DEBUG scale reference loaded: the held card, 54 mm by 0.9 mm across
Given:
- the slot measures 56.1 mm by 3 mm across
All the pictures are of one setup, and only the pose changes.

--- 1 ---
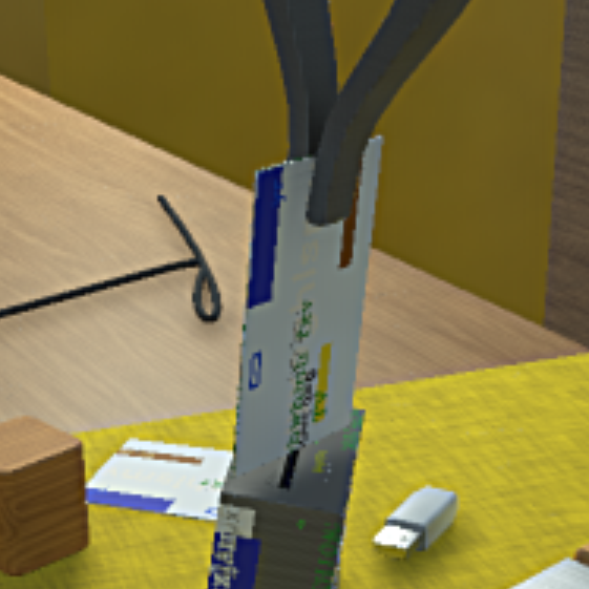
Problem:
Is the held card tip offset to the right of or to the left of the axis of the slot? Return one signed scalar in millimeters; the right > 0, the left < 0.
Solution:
-0.6
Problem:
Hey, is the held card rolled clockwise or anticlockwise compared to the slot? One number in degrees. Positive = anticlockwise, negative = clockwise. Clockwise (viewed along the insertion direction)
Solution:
-31.4
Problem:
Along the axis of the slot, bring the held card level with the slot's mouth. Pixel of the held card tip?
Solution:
(291, 460)

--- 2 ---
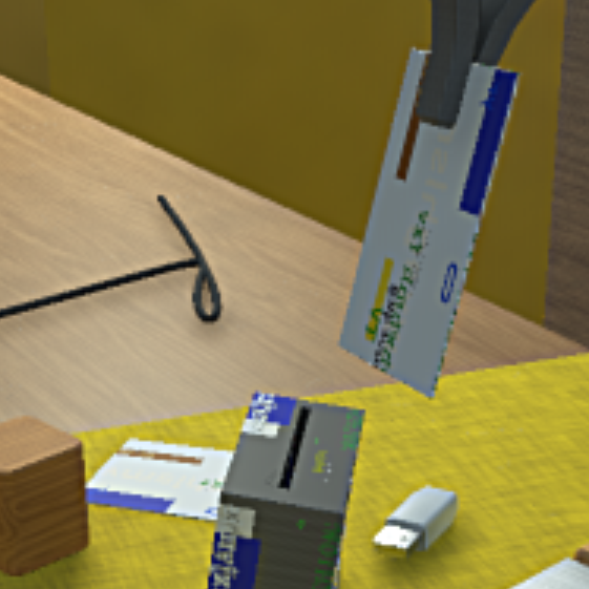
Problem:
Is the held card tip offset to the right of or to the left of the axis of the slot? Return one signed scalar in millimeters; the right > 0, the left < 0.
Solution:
+21.1
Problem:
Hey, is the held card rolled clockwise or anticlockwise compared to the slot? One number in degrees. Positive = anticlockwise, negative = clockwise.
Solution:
+31.2
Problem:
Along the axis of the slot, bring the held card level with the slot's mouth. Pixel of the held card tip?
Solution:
(367, 457)

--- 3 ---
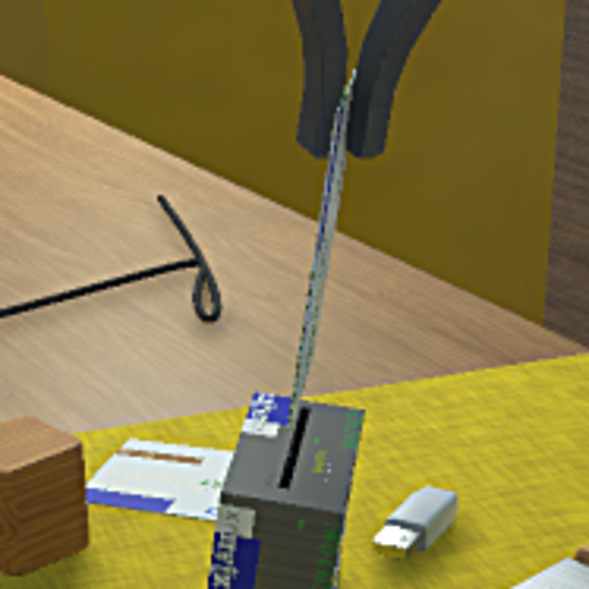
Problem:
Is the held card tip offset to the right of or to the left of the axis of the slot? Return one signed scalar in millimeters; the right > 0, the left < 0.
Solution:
-0.9
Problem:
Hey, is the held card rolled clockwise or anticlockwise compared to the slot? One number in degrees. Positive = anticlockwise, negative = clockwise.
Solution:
-0.8
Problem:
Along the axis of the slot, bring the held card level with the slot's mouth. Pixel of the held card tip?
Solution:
(290, 458)

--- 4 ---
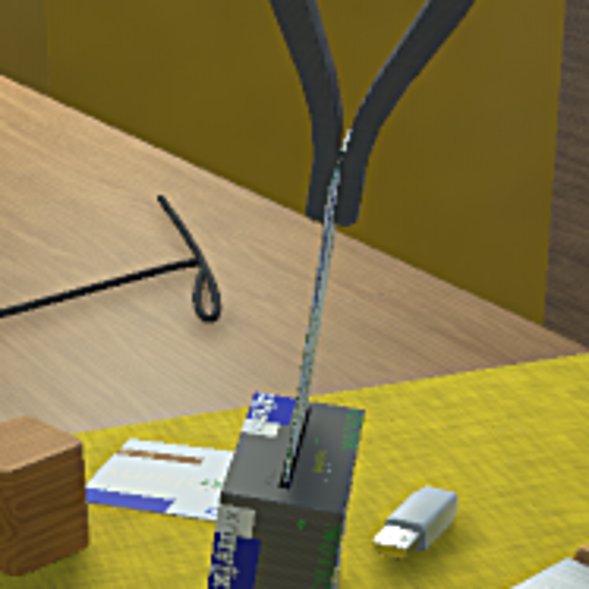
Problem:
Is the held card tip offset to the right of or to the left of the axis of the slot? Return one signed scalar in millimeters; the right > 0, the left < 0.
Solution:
0.0
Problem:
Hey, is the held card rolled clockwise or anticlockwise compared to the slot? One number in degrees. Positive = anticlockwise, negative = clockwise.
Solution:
0.0
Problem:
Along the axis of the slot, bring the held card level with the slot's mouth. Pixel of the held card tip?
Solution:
(295, 445)

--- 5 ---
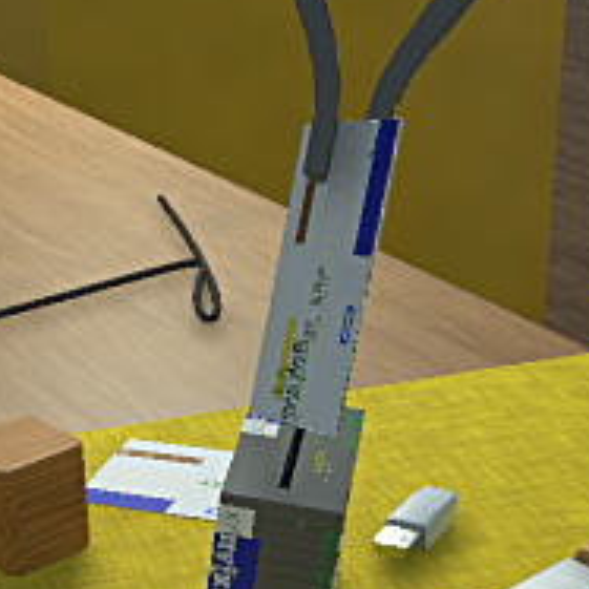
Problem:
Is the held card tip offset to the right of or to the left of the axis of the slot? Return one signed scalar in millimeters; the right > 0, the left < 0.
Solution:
-2.3
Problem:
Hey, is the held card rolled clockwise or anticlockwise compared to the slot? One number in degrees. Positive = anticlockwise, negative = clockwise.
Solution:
+30.8
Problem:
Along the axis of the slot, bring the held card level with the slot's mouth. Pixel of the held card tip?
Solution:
(286, 455)

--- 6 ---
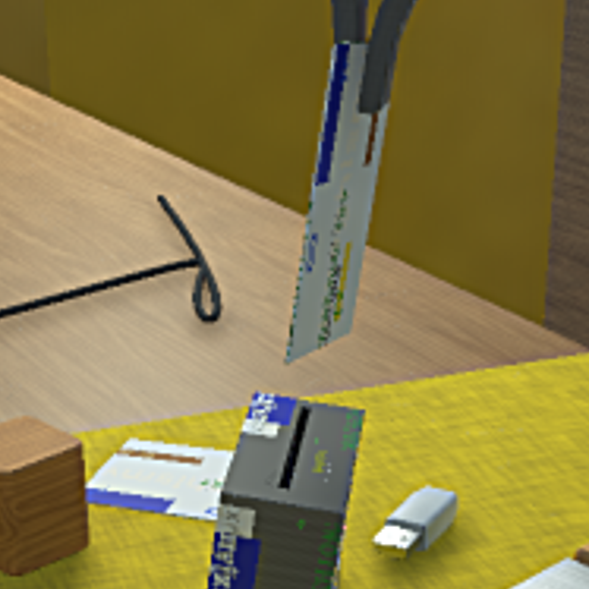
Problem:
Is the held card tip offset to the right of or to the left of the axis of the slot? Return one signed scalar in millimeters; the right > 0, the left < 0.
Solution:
+2.3
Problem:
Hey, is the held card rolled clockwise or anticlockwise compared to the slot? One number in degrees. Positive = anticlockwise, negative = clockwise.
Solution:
-15.4
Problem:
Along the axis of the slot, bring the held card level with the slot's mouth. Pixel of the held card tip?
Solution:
(306, 426)

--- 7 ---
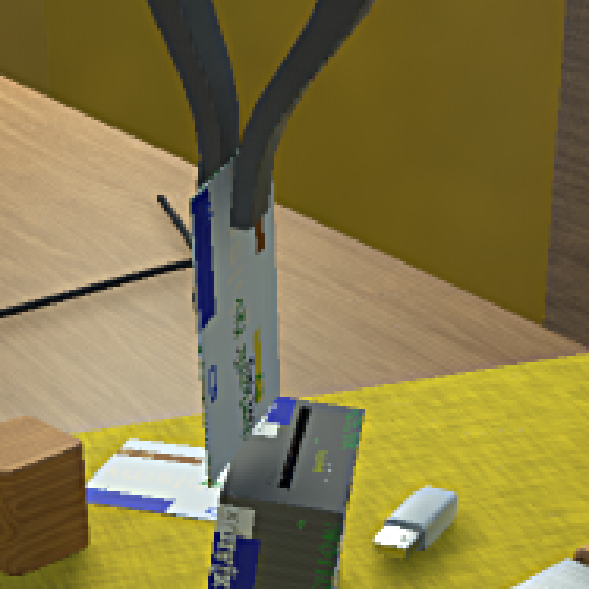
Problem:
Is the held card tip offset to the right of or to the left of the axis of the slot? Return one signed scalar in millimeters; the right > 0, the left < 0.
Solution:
-14.6
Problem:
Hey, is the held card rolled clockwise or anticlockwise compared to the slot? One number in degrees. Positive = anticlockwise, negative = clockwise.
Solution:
-13.3
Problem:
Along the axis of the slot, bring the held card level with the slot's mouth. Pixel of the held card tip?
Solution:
(243, 453)

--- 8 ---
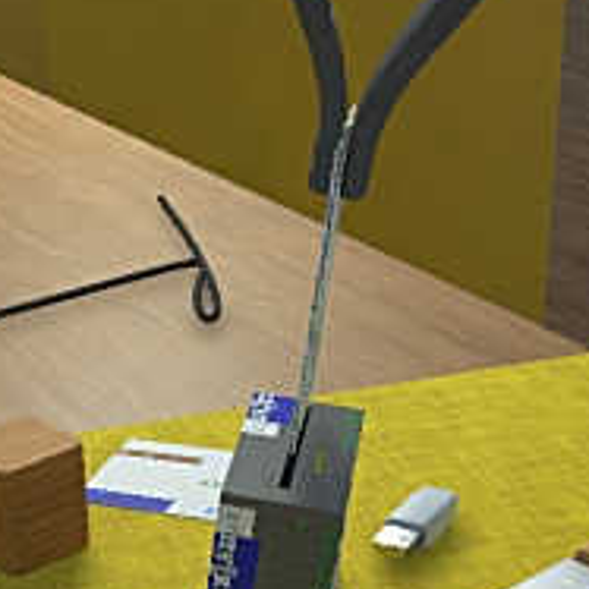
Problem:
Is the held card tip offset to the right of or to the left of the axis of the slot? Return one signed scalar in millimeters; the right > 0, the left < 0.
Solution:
+0.7
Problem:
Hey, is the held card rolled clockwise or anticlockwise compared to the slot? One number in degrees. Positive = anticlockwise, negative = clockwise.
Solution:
-0.2
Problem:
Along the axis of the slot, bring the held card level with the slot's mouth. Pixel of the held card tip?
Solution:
(299, 437)
